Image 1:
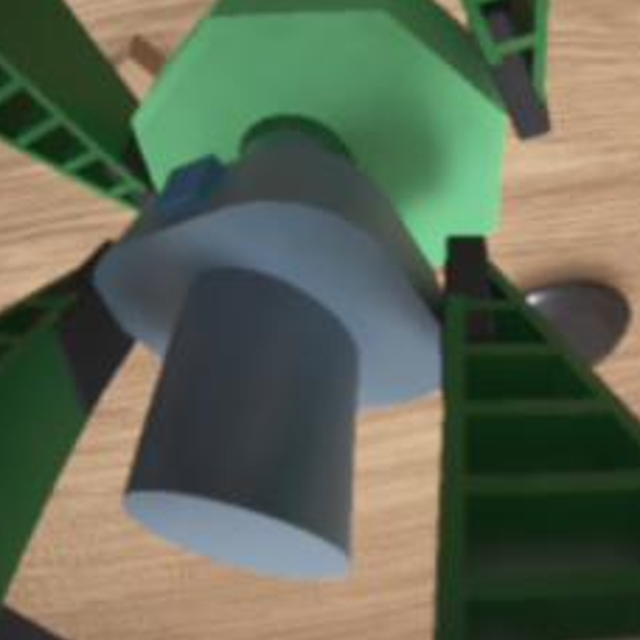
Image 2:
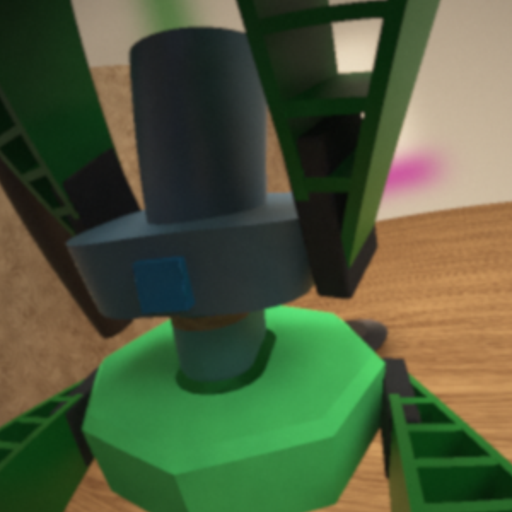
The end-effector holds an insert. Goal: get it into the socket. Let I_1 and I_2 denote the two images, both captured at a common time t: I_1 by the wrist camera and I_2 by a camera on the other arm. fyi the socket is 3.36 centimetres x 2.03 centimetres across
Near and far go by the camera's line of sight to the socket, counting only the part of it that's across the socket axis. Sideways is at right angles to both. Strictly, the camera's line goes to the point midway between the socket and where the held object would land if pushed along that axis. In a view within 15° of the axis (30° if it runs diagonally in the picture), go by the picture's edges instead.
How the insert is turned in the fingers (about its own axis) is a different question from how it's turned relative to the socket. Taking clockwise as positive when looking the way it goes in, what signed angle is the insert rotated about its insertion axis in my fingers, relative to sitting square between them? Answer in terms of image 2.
-21°
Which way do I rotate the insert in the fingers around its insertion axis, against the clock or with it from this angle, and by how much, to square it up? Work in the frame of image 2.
With the clock, 21°
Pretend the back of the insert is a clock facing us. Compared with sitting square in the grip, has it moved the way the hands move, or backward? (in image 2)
It has moved backward, 21°.
